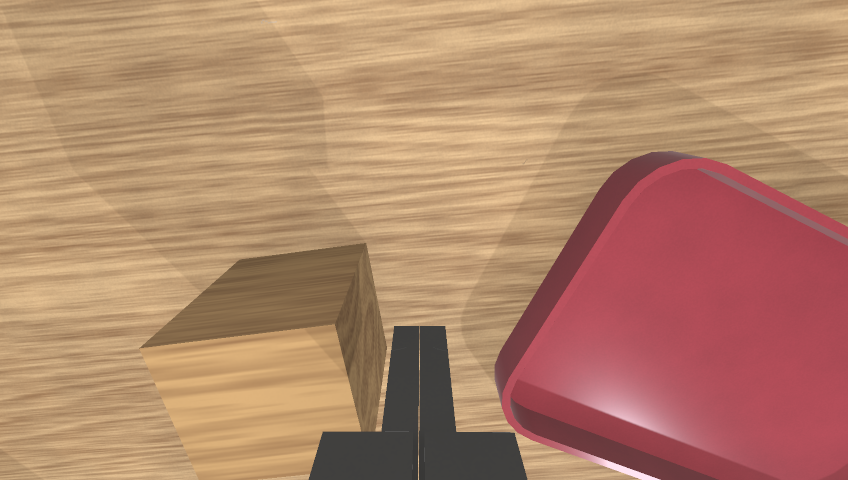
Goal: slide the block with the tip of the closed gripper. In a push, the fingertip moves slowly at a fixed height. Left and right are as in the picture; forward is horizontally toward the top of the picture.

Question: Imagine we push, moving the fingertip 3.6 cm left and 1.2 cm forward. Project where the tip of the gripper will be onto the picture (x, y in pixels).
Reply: (293, 323)

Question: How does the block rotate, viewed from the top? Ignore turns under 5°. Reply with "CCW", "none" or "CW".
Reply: CCW
